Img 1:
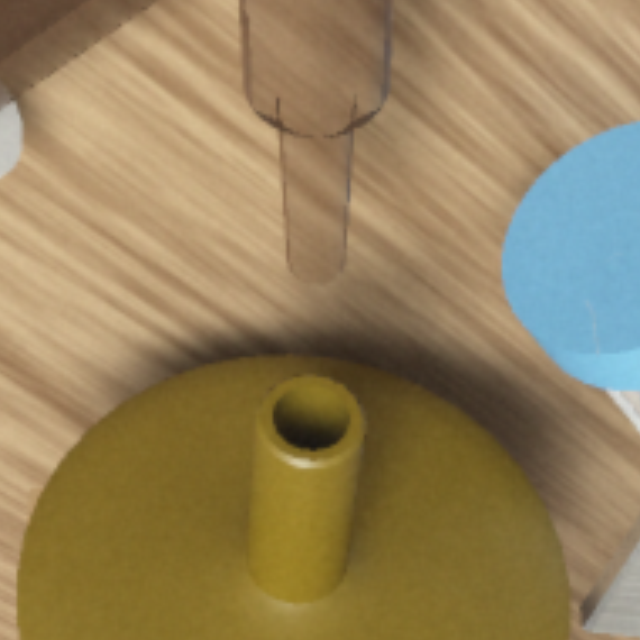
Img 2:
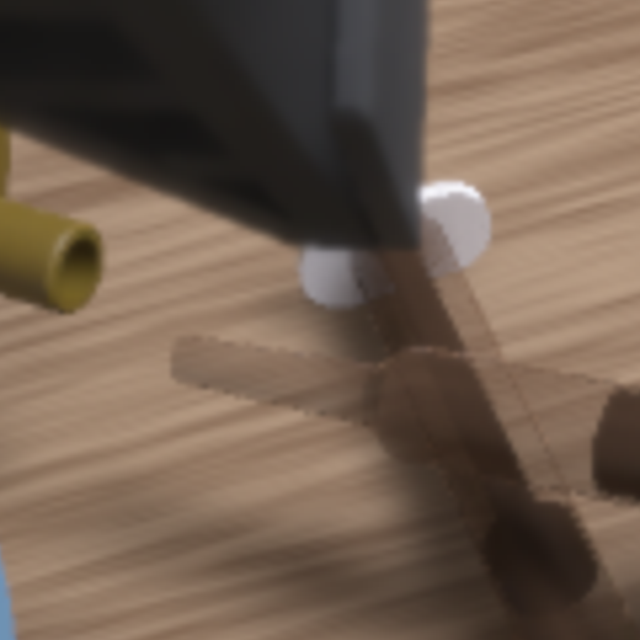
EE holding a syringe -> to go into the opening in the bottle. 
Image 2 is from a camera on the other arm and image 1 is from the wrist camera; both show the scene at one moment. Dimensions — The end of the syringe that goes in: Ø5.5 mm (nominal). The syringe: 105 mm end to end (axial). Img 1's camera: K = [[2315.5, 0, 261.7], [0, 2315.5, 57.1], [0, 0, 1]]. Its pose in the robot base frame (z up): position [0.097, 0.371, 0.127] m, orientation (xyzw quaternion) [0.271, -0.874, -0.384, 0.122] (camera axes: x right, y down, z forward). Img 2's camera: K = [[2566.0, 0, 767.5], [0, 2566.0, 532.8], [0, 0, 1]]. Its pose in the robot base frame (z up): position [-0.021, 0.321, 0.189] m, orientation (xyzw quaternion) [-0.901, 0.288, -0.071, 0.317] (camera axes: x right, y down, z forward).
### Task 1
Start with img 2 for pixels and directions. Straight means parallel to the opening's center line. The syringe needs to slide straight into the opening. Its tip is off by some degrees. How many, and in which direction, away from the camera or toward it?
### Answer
2 degrees, away from the camera.

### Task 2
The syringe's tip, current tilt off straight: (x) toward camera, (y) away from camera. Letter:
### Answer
y

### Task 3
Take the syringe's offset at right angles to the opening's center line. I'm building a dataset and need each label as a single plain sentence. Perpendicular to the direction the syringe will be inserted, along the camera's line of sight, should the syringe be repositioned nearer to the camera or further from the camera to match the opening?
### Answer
It should be repositioned nearer to the camera.

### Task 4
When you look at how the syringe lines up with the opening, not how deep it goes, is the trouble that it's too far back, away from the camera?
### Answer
Yes
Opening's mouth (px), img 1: x=311, y=417
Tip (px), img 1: x=316, y=260
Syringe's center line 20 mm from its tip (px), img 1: x=316, y=100
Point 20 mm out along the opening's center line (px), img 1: x=327, y=255
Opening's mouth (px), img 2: x=79, y=270
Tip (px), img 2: x=183, y=359
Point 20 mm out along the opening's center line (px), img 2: x=275, y=329
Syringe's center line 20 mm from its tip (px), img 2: x=381, y=397
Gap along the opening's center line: 9 mm
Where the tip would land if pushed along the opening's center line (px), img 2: x=103, y=334
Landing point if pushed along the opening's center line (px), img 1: x=309, y=327

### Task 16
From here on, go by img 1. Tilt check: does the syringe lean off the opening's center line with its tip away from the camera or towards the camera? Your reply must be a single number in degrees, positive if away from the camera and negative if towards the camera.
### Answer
+5

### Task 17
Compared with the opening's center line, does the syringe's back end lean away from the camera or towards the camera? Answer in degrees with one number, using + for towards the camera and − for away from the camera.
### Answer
+5
